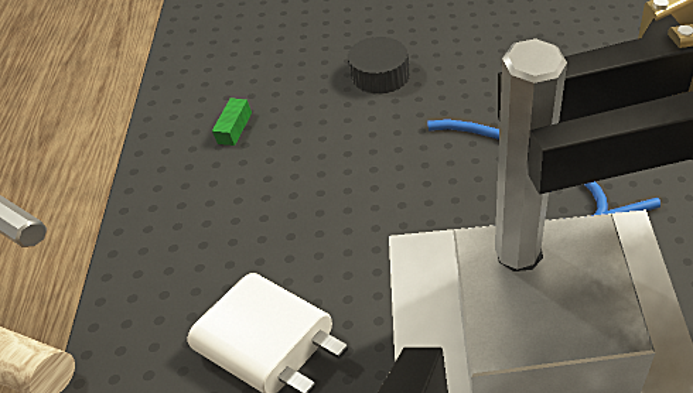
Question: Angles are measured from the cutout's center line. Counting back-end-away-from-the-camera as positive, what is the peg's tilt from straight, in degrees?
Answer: -4 degrees

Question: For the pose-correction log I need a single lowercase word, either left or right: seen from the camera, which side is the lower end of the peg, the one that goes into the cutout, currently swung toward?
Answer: left

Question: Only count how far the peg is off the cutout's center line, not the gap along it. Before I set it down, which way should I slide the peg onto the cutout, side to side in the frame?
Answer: Right
